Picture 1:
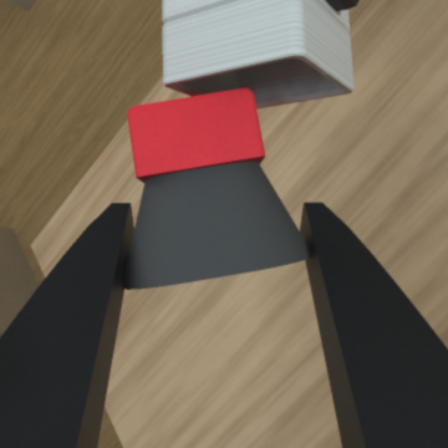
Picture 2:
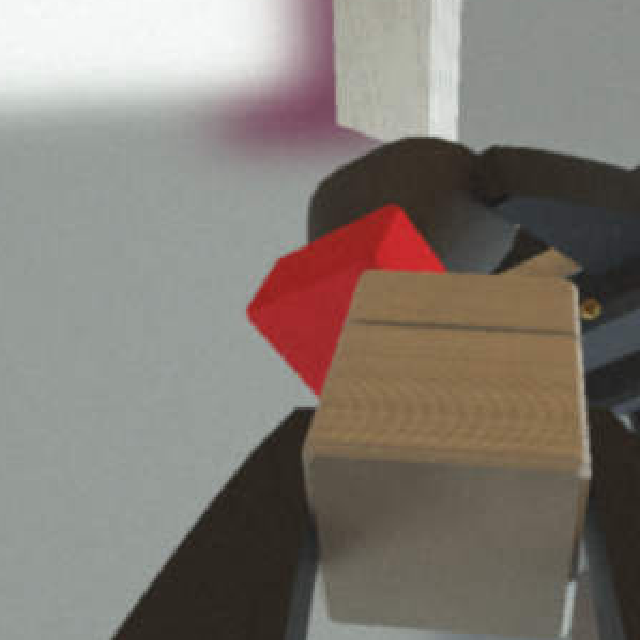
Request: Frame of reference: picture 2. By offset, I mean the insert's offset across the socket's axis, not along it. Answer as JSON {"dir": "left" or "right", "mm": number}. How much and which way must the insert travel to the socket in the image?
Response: {"dir": "right", "mm": 19.7}
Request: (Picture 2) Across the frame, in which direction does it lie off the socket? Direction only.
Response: left
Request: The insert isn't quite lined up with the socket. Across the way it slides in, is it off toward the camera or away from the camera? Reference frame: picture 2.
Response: away
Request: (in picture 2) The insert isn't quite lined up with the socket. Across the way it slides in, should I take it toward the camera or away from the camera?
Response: toward
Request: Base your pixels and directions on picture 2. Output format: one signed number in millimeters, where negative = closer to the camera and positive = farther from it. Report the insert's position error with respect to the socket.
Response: 4.5
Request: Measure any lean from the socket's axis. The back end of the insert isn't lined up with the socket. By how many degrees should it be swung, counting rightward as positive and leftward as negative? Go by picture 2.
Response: -6°
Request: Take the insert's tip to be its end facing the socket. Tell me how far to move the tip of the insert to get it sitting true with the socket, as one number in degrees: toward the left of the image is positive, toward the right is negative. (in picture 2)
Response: -6°
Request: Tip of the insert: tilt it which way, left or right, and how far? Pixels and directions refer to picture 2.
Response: 6° to the right
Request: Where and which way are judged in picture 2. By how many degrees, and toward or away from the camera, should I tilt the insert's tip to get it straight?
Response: 6 degrees, toward the camera.
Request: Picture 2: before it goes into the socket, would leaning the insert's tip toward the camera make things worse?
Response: no
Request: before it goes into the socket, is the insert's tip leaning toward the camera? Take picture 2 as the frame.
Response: no
